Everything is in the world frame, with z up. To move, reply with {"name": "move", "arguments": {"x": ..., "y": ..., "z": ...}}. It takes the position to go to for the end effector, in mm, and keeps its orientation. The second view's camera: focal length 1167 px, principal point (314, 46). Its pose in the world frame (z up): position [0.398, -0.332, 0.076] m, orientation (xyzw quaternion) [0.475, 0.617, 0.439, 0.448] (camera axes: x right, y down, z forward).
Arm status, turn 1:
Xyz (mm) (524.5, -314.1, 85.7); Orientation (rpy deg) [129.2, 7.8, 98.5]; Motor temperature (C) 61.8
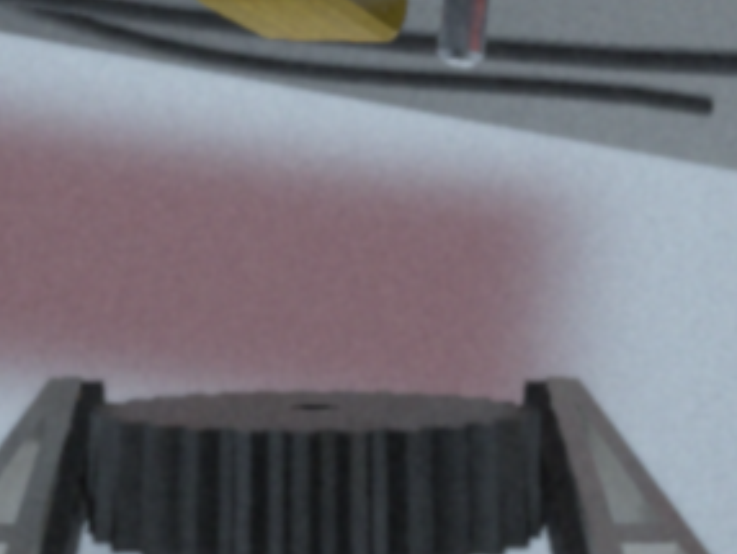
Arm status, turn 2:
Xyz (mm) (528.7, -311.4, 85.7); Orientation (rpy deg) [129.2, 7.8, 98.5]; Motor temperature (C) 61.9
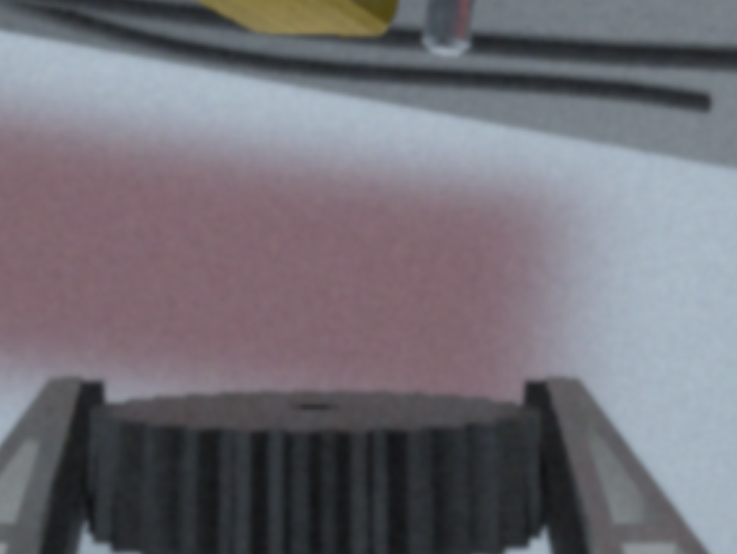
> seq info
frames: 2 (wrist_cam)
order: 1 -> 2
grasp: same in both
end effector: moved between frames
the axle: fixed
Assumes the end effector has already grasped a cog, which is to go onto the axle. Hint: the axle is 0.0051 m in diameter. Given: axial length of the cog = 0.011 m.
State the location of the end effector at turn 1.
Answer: (524.5, -314.1, 85.7)

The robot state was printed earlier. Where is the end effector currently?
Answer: (528.7, -311.4, 85.7)

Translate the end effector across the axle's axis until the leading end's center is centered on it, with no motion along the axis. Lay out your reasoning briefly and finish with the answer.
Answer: Now at (528.7, -311.4, 85.7)
Move by (-6.9, 7.6, 0.0)
x: 528.7 - 6.9 = 521.8
y: -311.4 + 7.6 = -303.8
z: 85.7 + 0.0 = 85.7
Final answer: {"name": "move", "arguments": {"x": 521.8, "y": -303.8, "z": 85.7}}
